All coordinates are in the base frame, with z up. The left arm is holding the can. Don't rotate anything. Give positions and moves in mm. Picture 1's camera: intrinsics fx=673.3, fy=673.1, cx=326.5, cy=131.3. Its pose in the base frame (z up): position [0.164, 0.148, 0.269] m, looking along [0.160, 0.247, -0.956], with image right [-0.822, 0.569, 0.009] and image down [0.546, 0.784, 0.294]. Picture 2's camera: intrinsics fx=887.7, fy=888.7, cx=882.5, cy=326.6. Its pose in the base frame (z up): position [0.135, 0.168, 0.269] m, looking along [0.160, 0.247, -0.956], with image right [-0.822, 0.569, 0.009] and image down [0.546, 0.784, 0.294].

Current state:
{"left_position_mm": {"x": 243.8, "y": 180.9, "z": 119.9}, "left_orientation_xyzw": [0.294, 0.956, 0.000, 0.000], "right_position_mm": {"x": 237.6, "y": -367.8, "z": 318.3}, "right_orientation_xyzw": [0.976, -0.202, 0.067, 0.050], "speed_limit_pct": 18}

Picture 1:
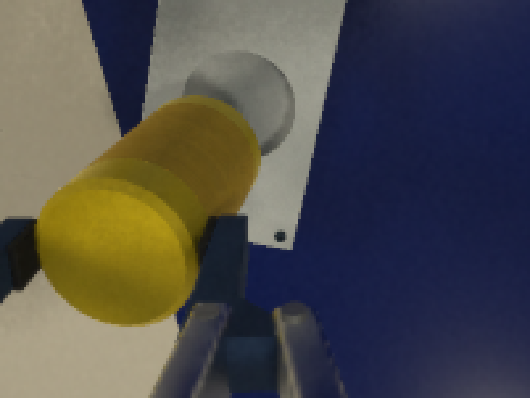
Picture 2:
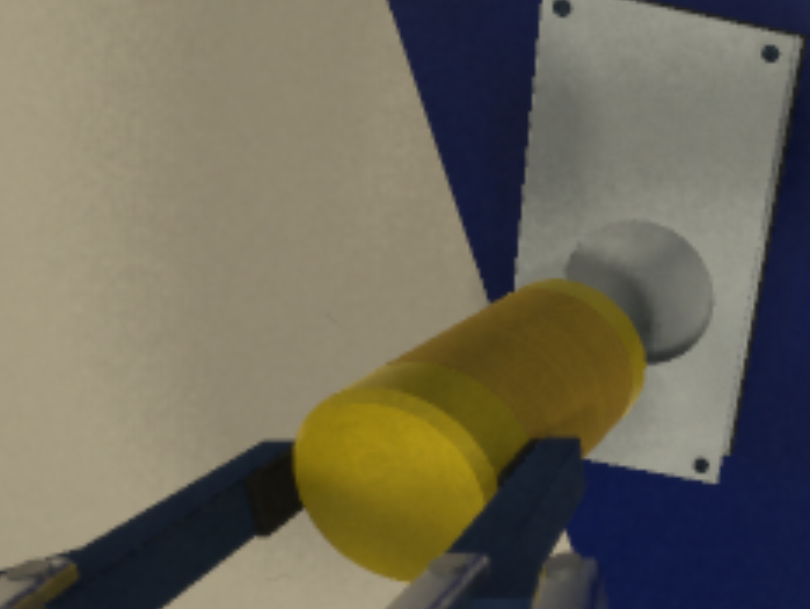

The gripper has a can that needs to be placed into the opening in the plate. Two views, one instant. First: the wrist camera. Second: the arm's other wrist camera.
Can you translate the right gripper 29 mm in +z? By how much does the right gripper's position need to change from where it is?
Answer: {"x": 0.0, "y": 0.0, "z": 29.0}
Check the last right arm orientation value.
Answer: [0.976, -0.202, 0.067, 0.050]
